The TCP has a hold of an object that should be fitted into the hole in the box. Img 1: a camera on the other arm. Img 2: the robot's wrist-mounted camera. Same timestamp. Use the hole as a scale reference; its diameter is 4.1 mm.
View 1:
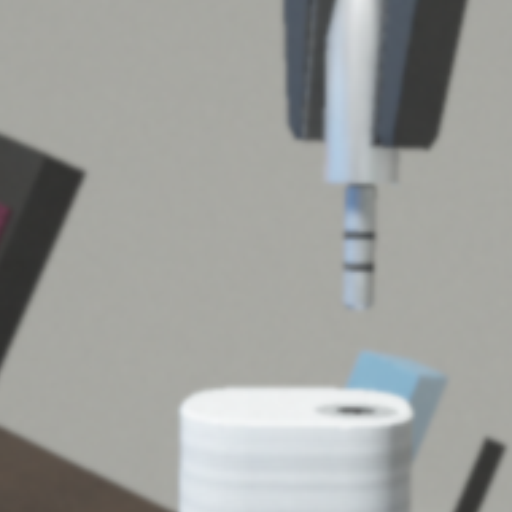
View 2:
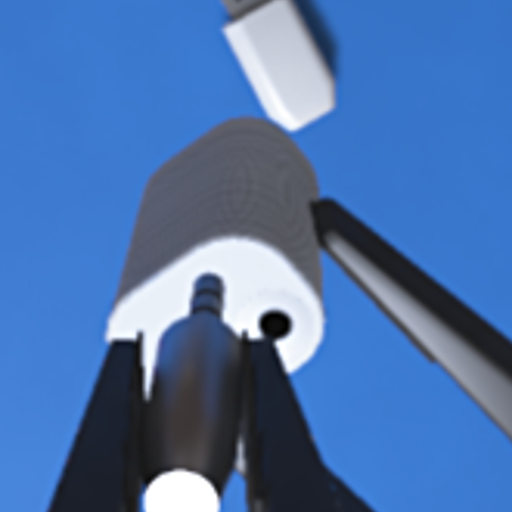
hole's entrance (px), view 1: [355, 411]
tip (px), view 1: [358, 308]
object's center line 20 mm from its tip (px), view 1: [362, 129]
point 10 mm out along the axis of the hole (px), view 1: [357, 313]
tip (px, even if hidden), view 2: [209, 285]
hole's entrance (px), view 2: [275, 324]
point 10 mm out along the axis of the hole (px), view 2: [273, 372]
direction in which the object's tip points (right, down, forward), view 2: [0.07, -0.28, 0.96]
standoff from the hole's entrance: 9.4 mm
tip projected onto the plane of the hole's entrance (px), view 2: [214, 244]
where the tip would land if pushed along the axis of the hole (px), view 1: [356, 391]
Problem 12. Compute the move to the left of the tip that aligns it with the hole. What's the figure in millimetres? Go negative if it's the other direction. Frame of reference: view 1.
0.0
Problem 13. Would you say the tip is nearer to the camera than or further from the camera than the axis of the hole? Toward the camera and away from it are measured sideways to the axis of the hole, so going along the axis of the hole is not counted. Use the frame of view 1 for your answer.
further
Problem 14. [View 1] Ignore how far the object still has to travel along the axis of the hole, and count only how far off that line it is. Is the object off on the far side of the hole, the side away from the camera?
Yes
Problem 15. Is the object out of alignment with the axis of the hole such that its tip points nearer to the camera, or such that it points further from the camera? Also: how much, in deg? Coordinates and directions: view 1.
0°
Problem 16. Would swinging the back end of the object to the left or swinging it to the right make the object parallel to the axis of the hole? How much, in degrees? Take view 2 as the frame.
0°
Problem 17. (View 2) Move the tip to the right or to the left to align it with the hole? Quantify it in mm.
7.3 mm right
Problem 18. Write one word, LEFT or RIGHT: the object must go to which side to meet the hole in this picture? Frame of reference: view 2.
RIGHT
